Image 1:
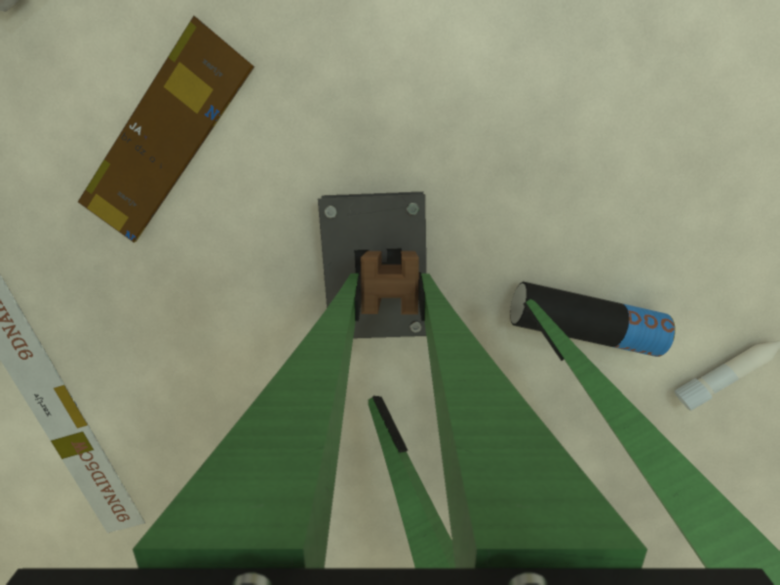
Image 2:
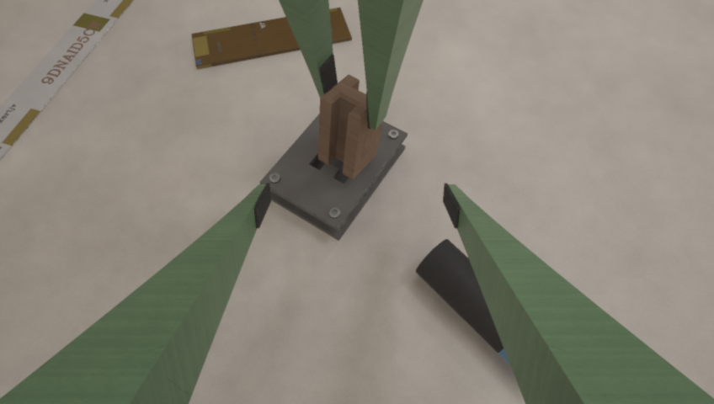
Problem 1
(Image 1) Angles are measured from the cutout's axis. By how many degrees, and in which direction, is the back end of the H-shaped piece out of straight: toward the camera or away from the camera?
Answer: 9°, toward the camera
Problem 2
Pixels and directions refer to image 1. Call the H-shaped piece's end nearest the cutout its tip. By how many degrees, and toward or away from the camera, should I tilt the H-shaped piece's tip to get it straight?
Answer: 9 degrees, toward the camera.
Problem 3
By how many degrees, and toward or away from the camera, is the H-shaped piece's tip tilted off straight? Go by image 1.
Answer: 9 degrees, away from the camera.
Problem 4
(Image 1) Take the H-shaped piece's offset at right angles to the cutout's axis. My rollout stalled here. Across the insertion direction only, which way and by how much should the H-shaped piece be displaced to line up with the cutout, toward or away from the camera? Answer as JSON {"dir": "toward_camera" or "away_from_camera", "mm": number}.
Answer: {"dir": "away_from_camera", "mm": 1}
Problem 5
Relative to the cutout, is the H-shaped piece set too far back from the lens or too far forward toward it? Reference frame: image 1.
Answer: Too far forward toward the lens, 1 mm.
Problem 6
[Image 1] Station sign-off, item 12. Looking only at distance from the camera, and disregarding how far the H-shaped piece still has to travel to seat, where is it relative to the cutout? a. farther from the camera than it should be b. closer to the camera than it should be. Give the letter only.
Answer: b
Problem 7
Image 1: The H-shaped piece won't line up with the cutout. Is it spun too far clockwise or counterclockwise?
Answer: It's spun 2° too far clockwise.
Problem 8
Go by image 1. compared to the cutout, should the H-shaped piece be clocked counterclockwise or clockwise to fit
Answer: counterclockwise
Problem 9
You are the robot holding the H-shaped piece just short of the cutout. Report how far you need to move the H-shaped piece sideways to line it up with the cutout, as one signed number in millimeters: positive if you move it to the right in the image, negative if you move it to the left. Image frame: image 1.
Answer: -5 mm
